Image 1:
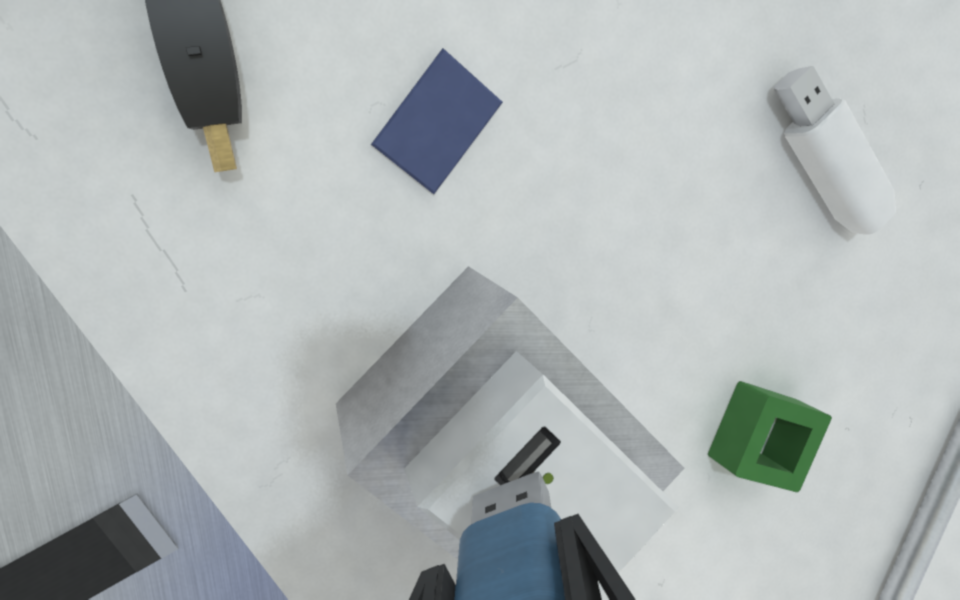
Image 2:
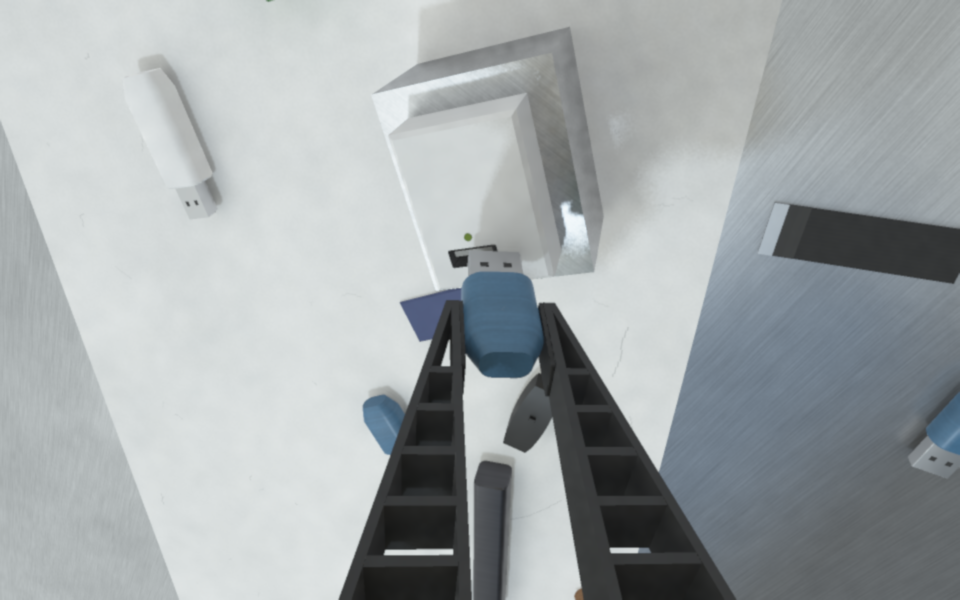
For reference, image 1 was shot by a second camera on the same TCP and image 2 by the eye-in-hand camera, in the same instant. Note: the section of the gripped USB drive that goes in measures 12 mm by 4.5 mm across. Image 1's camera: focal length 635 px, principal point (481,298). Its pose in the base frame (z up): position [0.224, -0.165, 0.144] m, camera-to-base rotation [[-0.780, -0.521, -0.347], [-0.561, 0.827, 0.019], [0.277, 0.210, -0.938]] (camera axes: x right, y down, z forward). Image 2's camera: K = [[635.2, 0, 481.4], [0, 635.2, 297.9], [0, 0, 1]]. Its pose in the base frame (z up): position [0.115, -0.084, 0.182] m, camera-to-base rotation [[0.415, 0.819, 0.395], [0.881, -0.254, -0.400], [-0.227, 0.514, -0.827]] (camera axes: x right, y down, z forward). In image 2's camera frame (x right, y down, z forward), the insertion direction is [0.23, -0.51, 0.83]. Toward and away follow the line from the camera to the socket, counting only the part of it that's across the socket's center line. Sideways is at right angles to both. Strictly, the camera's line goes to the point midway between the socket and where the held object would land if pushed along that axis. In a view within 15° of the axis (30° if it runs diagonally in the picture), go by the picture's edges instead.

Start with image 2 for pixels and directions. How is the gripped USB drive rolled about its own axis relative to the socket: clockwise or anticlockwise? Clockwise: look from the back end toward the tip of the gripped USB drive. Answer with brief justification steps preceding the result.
Across its tip, its midline runs from (468,257) to (518,259)
Matched to the socket, that would run from (469,265) to (518,252)
So it's rolled about 20° clockwise
Answer: Clockwise
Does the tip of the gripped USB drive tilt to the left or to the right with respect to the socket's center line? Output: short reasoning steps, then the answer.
Tip at (493,258)
30 mm back along its center line: (503,344)
If it were straight, that would be at (461,329)
The difference has a component of 45.2 px to the right
At about 5.07 px/mm, that's 45.2 / 5.07 = 8.9 mm
Its back end leans asin(8.9 / 30) = 17° that way, so its tip points to the left
Answer: Left
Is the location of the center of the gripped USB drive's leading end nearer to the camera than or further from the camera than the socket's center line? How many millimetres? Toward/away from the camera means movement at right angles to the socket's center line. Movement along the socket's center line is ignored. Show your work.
Image 2: tip at (493,258), socket at (473,256)
Image 1: tip at (510,493), socket at (527,460)
Let g be the gap along the axis, d the offset away from image 2's camera, and s the offset to the right in image 2
s ≈ 4.4 mm
In image 2 it looks -1.7 mm out along the axis: 0.52 g + 0.86 d - 0.02 s = -1.7
In image 1 it looks 2.5 mm out along the axis: 0.55 g - 0.73 d - 0.4 s = 2.5
Solving: g = 2.9 mm, d = -3.6 mm
Answer: 3.6 mm nearer
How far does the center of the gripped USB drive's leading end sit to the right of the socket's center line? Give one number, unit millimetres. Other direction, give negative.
4.4
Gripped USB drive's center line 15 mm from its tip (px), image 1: (513,552)
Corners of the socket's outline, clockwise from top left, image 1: (543,424), (562,442), (512,495), (492,478)
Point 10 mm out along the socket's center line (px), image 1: (550,489)
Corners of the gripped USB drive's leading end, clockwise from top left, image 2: (468,249), (519,251), (517,267), (467,265)
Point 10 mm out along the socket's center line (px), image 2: (463,276)
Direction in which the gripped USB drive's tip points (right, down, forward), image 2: [-0.05, -0.62, 0.79]
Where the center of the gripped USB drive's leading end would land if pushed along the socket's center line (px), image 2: (496,253)
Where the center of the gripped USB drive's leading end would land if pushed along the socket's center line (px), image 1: (505,485)
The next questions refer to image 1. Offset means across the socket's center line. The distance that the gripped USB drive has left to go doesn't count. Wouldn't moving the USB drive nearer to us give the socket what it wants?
Yes
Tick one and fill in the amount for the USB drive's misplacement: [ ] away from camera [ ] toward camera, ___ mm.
Away from camera, 1.3 mm
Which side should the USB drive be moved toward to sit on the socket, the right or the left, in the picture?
right
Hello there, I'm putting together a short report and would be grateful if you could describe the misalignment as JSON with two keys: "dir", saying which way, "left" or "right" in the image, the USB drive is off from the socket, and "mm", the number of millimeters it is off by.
{"dir": "left", "mm": 5.6}
